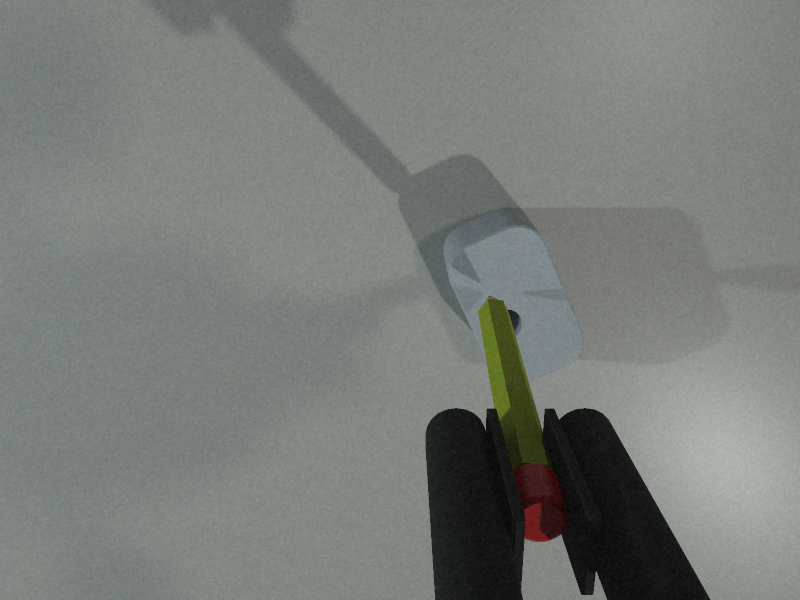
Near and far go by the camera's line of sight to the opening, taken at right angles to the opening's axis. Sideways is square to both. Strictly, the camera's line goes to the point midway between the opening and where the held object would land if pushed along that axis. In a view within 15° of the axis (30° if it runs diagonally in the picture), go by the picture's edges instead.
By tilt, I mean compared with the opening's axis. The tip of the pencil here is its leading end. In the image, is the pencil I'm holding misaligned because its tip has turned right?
Yes
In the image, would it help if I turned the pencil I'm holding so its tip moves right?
No
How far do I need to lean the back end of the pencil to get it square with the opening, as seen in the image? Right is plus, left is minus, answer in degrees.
2°
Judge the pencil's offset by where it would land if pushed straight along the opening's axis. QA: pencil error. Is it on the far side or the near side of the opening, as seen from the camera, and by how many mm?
Near side, 14 mm
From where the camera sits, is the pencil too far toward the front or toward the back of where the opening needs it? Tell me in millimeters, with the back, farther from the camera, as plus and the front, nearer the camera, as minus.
-14 mm
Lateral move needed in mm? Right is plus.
2 mm
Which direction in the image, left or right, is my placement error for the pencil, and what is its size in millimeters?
Left, 2 mm
